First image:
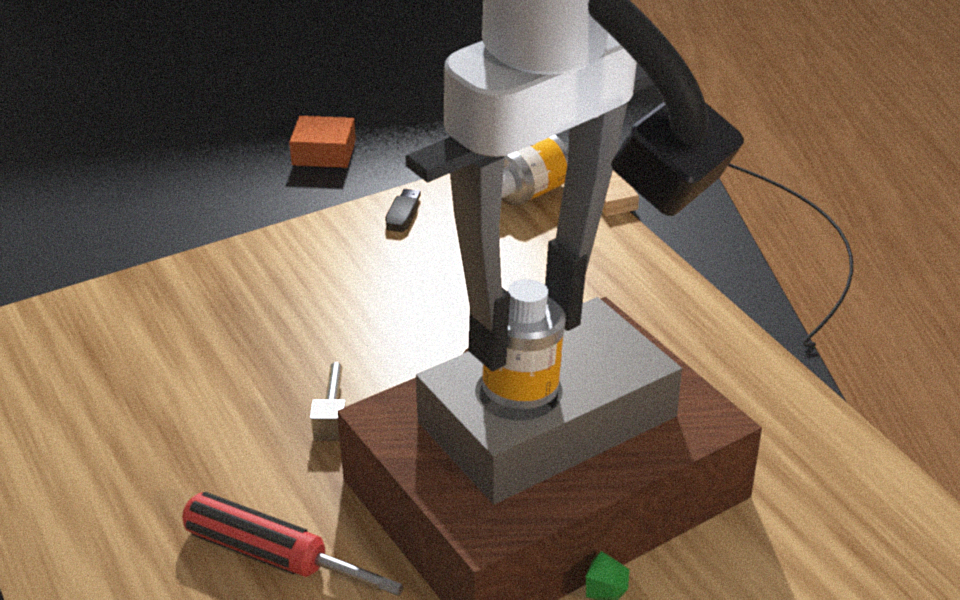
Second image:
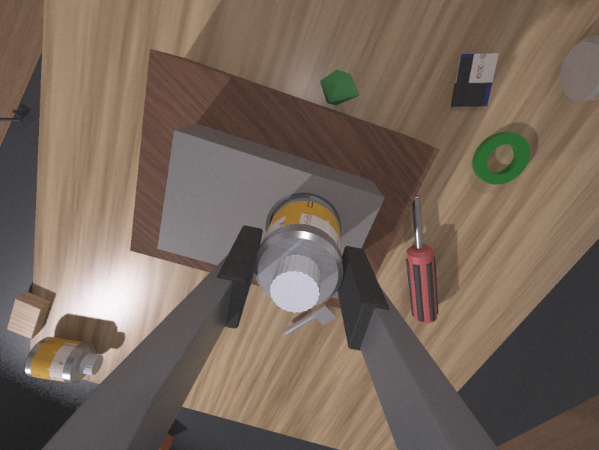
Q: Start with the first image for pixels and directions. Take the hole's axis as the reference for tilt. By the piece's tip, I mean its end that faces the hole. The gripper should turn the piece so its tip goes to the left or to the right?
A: So the tip goes to the right.
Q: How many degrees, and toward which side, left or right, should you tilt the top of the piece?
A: 3 degrees, left
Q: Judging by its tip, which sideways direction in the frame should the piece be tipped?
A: Right
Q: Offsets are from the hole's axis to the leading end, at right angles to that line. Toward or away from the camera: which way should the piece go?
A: Away from the camera
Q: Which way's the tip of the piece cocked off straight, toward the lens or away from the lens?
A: Toward
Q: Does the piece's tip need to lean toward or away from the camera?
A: It needs to lean away from the camera.
